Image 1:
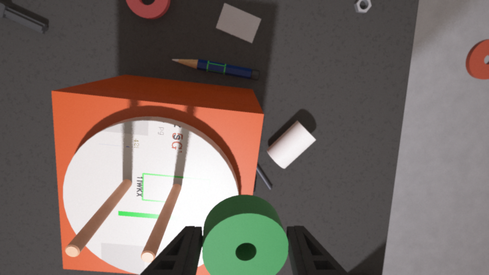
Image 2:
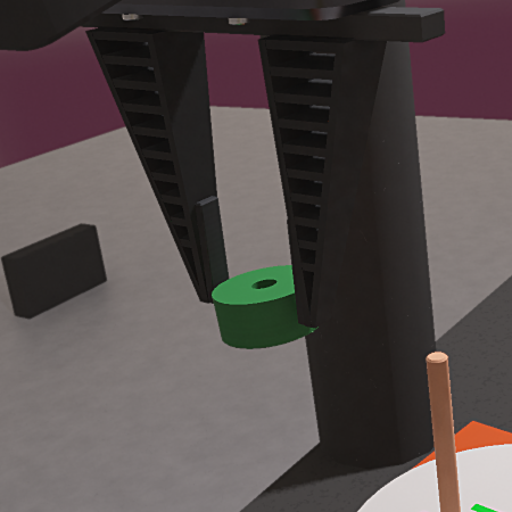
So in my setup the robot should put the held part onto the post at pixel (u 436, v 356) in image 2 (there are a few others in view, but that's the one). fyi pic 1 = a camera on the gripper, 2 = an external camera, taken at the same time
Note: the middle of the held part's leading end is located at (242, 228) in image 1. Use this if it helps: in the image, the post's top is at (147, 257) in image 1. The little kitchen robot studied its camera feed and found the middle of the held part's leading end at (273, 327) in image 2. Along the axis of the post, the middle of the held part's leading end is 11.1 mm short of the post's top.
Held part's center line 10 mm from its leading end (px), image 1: (245, 246)
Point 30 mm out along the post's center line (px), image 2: (427, 255)
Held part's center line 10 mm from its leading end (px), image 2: (266, 293)
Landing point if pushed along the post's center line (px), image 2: (278, 363)
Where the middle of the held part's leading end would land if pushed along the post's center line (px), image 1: (241, 213)
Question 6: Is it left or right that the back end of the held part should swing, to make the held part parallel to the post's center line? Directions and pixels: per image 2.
Right
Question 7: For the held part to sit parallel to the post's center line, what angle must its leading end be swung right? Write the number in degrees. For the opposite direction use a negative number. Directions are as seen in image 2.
-3
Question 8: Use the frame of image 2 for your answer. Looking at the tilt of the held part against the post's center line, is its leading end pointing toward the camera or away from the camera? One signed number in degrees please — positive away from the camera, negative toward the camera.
-3
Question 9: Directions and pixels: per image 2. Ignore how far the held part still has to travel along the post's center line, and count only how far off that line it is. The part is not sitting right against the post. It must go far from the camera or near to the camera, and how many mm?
Near to the camera, by 8.4 mm.
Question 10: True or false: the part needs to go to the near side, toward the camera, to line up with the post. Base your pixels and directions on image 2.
True
